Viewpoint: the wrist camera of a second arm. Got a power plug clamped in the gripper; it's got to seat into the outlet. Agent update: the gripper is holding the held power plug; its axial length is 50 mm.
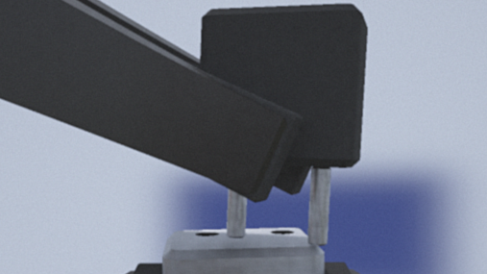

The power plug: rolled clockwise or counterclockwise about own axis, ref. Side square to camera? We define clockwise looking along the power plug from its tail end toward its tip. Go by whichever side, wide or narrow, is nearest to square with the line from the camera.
Clockwise

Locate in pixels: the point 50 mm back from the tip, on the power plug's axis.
(286, 15)

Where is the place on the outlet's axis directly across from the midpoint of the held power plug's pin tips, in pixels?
(244, 230)

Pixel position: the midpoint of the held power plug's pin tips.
(275, 240)

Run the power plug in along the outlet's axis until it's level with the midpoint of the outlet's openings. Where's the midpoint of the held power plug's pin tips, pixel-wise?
(275, 243)

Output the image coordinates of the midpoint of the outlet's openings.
(244, 233)

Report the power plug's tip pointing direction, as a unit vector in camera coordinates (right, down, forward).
[-0.04, 1.00, 0.08]

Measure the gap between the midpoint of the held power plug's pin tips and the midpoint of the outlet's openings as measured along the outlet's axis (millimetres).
0.6 mm

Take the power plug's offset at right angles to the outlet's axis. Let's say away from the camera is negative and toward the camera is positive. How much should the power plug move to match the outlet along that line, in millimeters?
-13.5 mm

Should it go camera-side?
No.

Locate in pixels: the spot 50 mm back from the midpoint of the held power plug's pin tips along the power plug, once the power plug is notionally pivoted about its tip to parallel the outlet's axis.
(274, 13)

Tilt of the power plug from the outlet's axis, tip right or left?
Left

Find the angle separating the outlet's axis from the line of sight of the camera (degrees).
80°

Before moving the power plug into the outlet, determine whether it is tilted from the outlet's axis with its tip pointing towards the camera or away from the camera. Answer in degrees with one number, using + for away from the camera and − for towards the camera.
-2

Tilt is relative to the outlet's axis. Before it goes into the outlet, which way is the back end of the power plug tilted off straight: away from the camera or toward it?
The back end is tilted 2° away from the camera.

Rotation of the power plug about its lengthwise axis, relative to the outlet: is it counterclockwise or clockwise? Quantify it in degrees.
Clockwise, 22°

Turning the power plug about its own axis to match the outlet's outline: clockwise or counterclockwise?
Counterclockwise

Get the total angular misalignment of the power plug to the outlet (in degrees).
4°
